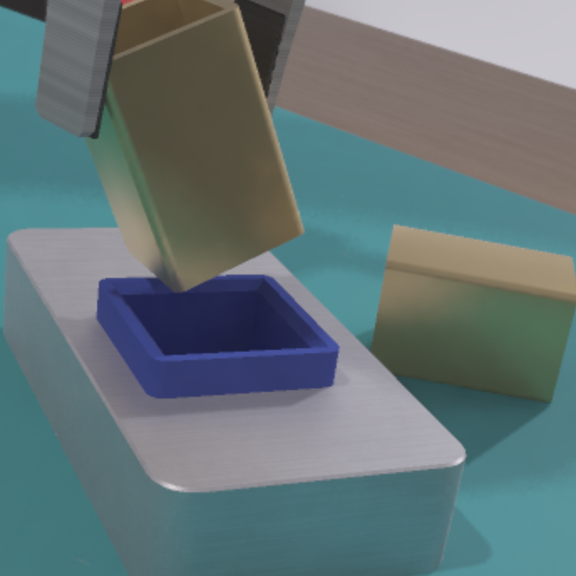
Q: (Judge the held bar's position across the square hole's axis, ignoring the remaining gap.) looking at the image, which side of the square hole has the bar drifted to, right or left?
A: left
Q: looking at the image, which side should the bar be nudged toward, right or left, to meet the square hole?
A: right
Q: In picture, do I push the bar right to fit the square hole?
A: Yes
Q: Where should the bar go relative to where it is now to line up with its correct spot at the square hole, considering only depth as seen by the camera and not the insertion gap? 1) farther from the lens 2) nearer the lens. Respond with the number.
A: 2
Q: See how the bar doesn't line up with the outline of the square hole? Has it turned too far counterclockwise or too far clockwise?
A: counterclockwise
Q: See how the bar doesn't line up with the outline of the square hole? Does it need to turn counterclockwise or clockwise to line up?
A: clockwise
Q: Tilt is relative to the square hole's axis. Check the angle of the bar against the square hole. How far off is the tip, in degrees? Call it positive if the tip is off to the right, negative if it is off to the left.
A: +23°
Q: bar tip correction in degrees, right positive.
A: -23
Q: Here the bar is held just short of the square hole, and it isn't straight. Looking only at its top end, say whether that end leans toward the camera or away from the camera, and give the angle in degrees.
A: Toward the camera, 7°
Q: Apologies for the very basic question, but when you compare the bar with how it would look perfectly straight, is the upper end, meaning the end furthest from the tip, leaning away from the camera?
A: No
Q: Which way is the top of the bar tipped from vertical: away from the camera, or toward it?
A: toward
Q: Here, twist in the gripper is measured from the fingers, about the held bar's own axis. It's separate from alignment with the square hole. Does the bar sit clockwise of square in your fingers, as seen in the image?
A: Yes
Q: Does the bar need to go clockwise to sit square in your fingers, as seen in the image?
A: No
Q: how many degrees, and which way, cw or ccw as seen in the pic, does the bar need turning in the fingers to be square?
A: 26° ccw
